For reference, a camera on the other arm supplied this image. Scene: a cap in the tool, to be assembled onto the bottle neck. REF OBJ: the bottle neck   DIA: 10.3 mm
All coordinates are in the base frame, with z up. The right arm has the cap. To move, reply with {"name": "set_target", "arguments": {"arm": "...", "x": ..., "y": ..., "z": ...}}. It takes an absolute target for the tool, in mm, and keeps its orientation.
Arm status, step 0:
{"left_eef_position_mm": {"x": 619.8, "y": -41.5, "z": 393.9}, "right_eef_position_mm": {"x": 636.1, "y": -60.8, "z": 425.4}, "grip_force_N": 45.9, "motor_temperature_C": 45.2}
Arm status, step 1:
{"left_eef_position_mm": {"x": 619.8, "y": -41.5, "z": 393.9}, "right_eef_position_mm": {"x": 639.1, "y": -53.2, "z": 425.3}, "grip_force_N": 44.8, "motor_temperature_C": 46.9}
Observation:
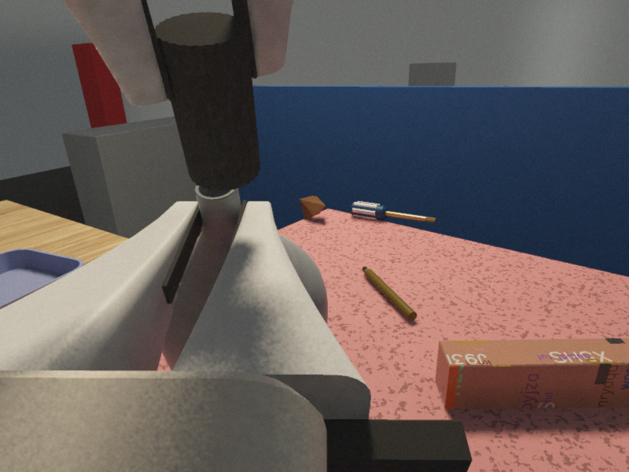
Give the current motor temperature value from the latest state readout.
46.9 C
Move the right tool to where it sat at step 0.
{"name": "set_target", "arguments": {"arm": "right", "x": 636.1, "y": -60.8, "z": 425.4}}
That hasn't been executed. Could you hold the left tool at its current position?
{"name": "set_target", "arguments": {"arm": "left", "x": 619.8, "y": -41.5, "z": 393.9}}
